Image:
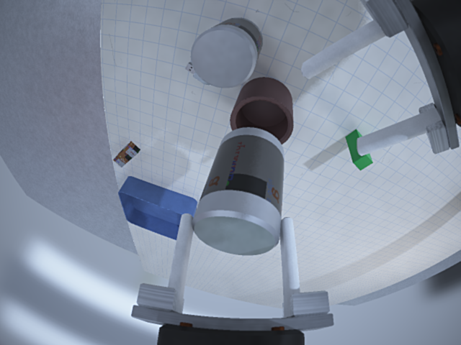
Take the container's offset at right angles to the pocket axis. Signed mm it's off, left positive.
3 mm

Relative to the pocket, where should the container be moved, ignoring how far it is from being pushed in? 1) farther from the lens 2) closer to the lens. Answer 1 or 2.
1

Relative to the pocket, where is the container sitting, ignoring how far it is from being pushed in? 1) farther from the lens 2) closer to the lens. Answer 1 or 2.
2
